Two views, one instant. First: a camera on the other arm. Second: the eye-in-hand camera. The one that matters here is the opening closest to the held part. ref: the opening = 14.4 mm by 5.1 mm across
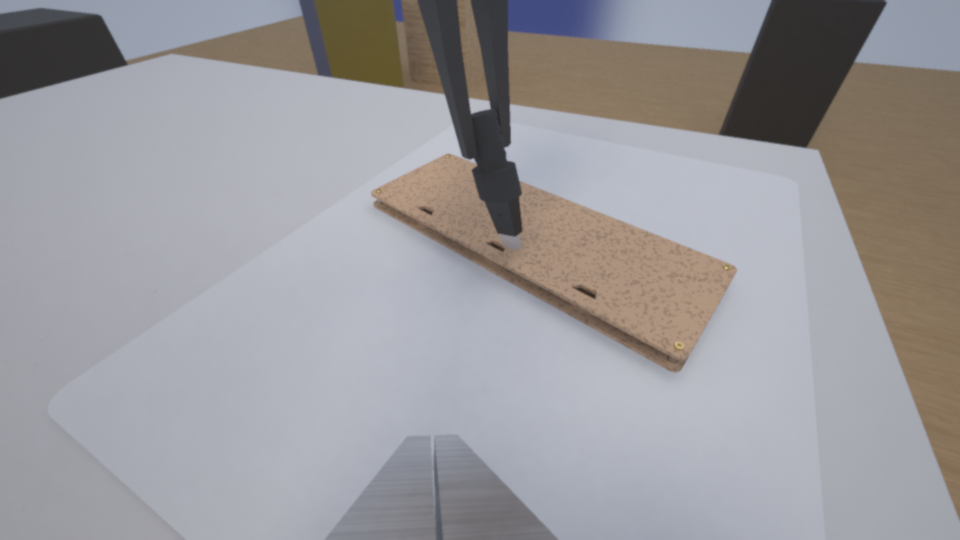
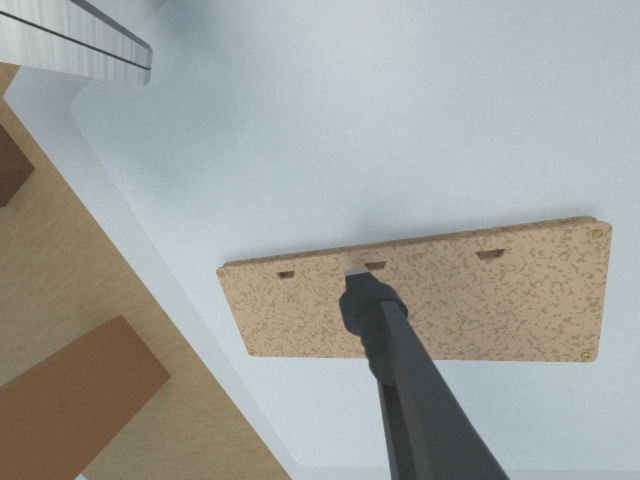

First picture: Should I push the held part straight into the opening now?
Not yet. Tilt the held part's tail end 16 degrees right and 11 degrees towards the camera, pivoting on its leading end. Turn it 4 degrees counterclockwise, as seen from its tail end. Shift the held part 10 mm left and 7 mm away from the camera. Then guide it straight in.
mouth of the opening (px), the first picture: [496, 245]
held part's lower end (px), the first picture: [513, 246]
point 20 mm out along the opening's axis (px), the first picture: [497, 217]
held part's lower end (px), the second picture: [354, 272]
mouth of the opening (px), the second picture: [375, 266]
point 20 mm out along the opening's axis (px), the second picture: [372, 283]
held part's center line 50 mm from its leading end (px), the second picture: [377, 320]
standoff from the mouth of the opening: 5 mm
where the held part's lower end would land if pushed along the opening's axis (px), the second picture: [355, 269]
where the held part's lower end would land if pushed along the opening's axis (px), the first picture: [513, 252]

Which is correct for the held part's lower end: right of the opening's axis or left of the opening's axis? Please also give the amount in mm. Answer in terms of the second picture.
left, 11 mm

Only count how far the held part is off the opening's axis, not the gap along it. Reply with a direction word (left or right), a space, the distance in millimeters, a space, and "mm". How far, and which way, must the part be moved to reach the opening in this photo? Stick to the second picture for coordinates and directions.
right 11 mm
